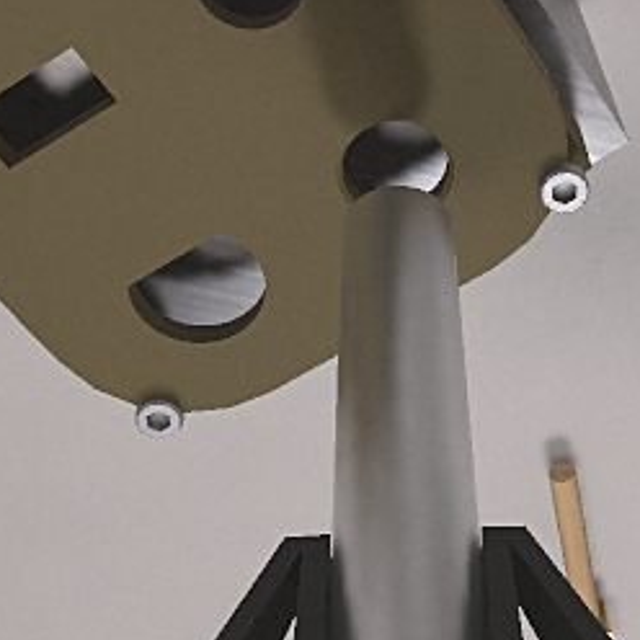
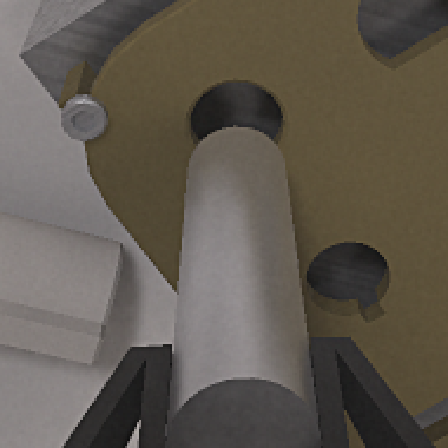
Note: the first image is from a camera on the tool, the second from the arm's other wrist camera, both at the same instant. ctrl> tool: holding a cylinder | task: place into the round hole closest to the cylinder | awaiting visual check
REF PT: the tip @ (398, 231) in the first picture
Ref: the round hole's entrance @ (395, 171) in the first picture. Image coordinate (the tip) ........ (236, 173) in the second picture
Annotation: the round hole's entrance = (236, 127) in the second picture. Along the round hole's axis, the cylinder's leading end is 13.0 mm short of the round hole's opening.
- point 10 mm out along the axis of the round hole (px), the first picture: (396, 215)
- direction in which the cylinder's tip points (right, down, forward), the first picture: [-0.08, -0.55, 0.83]
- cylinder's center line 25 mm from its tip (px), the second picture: (239, 266)
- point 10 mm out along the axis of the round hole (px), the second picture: (237, 162)
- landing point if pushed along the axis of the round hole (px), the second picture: (235, 126)
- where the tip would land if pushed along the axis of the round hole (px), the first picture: (396, 173)
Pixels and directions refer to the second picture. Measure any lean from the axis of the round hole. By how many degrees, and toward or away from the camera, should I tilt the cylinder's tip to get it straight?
6 degrees, toward the camera.
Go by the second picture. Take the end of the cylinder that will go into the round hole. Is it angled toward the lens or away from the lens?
Away from the lens
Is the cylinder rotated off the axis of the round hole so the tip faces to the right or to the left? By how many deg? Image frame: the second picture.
0 degrees
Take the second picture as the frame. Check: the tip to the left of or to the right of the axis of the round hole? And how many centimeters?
0.01 cm left
